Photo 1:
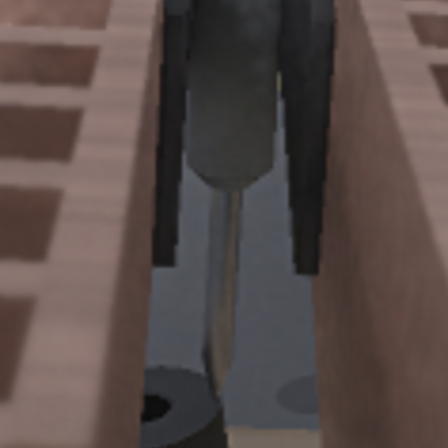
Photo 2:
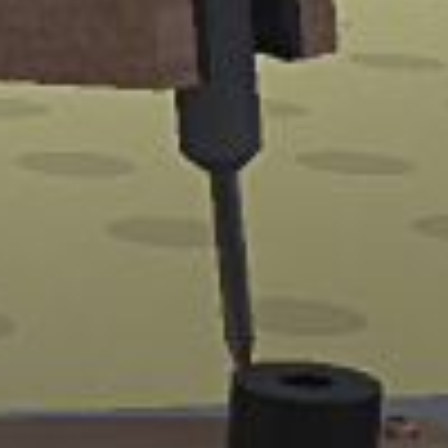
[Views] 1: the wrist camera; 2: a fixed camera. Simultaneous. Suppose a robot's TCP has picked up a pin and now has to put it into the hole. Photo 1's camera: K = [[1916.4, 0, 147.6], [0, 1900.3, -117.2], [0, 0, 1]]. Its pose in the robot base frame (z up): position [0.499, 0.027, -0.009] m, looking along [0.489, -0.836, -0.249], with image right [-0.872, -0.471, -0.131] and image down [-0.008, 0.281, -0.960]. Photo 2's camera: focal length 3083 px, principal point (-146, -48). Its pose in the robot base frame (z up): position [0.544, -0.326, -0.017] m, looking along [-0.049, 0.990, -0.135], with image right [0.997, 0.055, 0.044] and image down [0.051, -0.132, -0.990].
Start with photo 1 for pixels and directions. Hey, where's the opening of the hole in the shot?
(141, 406)

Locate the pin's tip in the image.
(214, 400)

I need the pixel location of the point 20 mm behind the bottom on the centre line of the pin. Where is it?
(228, 154)

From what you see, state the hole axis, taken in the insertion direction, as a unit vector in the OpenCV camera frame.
[0.13, 0.96, 0.25]

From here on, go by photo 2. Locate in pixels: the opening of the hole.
(306, 380)

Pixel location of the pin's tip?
(243, 381)

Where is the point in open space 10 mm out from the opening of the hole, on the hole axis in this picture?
(314, 259)

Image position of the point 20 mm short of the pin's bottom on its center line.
(220, 141)

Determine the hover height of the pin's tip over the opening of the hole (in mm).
0.2

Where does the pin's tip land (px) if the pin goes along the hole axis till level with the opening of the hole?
(243, 383)

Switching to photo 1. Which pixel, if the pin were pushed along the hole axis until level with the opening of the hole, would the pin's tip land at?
(215, 402)

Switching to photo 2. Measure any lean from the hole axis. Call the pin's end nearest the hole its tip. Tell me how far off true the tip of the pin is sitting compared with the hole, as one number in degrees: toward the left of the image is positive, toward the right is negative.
-8°

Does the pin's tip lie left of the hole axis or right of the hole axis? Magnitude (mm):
5.0 mm left

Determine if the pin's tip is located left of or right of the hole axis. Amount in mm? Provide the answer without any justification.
5.0 mm left

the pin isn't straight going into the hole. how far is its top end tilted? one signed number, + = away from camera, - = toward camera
-5°

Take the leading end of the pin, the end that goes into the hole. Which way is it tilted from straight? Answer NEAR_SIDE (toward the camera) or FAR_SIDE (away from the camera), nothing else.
FAR_SIDE

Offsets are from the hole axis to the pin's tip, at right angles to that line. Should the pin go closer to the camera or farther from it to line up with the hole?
Farther

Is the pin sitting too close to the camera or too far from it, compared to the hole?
Too close

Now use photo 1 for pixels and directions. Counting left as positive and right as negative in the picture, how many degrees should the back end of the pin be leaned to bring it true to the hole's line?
10°
